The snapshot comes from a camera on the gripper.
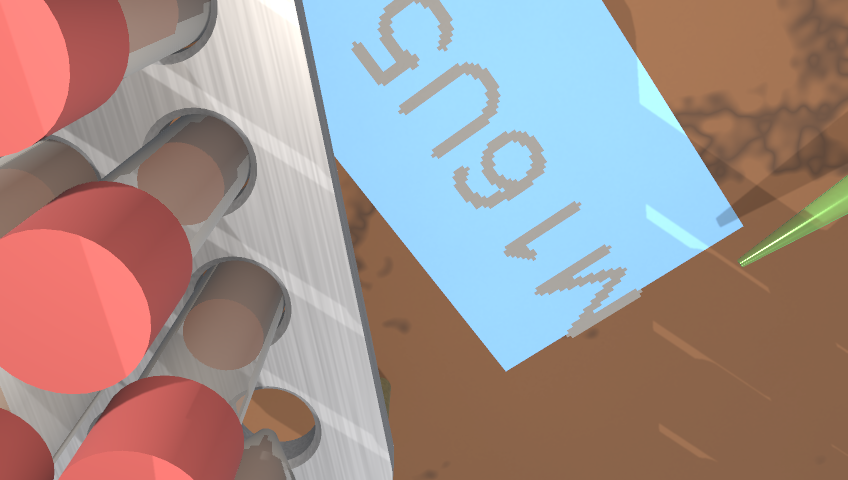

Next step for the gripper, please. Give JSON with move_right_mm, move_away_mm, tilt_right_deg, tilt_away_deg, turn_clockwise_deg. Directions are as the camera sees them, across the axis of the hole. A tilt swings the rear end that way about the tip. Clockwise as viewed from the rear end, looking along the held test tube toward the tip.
{"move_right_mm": 0.3, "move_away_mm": 0.2, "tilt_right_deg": 0, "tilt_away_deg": 0, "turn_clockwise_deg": 0}
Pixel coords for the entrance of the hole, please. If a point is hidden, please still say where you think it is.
x=270, y=429
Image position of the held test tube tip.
x=266, y=437
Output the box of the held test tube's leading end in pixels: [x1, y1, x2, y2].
[256, 428, 277, 445]
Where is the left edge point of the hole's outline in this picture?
x=228, y=418
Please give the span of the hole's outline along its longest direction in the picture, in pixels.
88 px
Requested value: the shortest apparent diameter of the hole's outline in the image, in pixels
72 px
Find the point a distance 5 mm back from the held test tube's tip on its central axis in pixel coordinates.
x=260, y=456
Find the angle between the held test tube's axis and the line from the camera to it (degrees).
37.2 degrees
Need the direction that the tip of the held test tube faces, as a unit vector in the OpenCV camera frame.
[0.01, -0.36, 0.93]
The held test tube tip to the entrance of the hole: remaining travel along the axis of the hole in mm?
2 mm
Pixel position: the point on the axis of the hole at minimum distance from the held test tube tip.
x=268, y=438
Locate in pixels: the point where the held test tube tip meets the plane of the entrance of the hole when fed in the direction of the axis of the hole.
x=269, y=428
